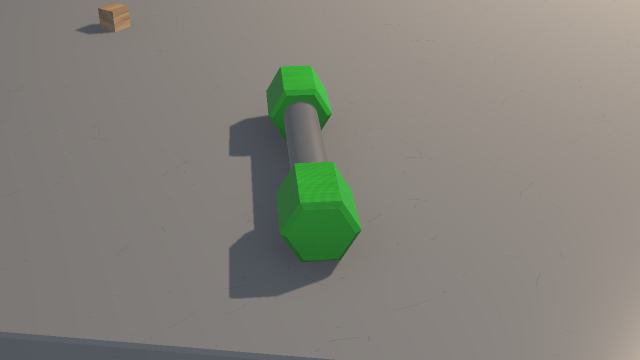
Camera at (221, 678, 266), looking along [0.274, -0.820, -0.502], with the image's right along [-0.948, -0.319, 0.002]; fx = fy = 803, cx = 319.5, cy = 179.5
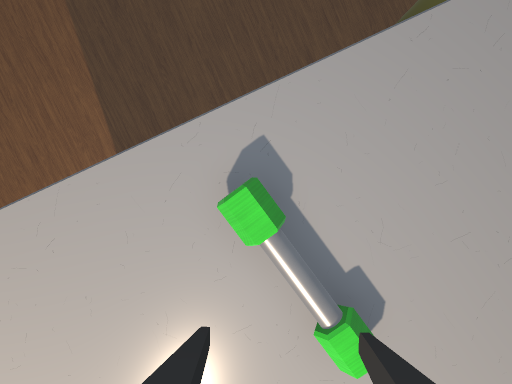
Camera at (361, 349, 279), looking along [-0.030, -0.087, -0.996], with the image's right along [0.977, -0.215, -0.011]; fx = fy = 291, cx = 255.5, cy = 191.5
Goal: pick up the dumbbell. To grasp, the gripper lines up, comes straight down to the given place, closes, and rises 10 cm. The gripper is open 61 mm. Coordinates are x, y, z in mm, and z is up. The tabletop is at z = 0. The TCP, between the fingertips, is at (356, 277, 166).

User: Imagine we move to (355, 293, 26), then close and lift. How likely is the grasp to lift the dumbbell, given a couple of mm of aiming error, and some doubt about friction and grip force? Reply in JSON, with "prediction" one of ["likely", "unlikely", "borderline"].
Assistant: {"prediction": "unlikely"}

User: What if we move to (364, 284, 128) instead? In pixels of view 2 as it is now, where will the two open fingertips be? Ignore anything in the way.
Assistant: (232, 280) and (346, 284)
